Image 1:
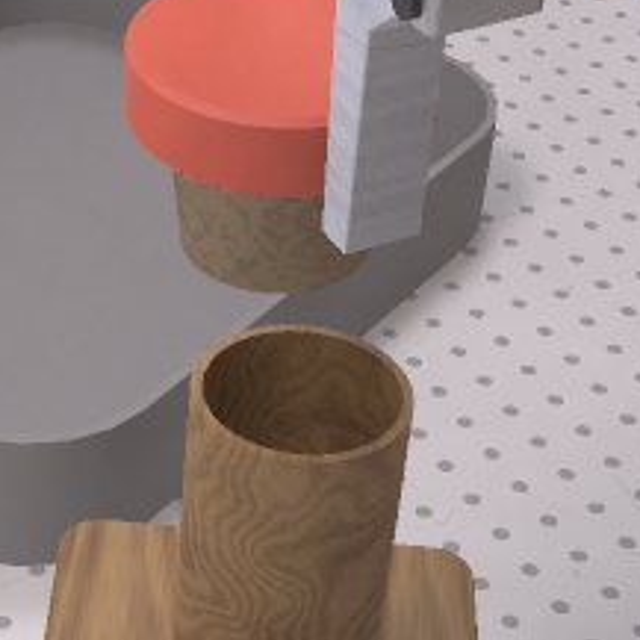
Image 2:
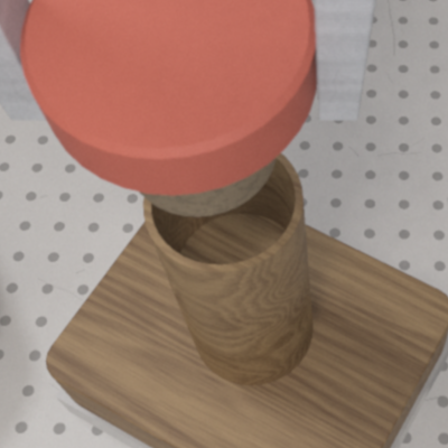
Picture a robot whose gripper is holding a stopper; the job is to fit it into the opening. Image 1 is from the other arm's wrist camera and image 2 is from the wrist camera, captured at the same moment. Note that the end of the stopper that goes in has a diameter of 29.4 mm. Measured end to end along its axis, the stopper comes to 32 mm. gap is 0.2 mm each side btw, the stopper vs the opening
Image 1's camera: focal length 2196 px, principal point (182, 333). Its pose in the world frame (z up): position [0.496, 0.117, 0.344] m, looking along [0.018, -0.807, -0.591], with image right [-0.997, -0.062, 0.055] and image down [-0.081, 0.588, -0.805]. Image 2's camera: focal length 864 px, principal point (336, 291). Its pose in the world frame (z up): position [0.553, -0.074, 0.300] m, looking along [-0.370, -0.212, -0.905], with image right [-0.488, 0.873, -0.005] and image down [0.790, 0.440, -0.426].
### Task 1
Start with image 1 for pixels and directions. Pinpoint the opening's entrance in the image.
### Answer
(302, 390)

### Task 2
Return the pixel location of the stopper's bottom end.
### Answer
(275, 237)

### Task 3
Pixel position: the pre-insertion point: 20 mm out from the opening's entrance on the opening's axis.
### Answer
(314, 279)

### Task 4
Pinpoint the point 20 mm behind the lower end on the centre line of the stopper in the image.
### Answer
(280, 114)

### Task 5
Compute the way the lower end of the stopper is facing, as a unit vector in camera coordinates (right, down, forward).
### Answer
[-0.01, 0.79, 0.61]

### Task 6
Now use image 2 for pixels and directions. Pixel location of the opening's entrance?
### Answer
(223, 200)

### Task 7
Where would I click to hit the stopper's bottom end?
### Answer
(201, 148)

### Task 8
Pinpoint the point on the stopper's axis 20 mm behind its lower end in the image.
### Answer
(181, 78)

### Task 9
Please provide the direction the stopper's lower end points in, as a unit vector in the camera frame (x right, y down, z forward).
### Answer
[0.00, 0.38, 0.93]

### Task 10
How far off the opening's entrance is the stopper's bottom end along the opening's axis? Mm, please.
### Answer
29.0 mm

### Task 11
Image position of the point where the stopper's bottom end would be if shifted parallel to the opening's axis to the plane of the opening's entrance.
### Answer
(222, 231)

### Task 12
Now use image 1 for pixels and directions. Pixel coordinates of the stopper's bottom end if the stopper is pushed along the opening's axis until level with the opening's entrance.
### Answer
(259, 402)

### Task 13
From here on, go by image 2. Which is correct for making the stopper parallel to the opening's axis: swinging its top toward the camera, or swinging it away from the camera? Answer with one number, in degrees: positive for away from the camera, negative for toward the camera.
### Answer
3

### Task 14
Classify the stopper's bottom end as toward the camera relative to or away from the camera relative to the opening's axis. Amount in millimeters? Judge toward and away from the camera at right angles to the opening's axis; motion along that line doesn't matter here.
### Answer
toward, 7.1 mm

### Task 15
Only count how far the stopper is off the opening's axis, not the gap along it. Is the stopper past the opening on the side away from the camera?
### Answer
No

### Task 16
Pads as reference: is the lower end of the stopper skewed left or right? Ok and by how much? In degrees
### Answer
0 degrees

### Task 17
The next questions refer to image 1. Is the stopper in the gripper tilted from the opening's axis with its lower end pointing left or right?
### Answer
right

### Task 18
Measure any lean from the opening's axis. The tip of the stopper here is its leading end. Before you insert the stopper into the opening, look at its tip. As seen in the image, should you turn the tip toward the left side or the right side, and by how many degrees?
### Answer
The left side, 2 degrees

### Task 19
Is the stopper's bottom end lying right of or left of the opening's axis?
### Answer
left
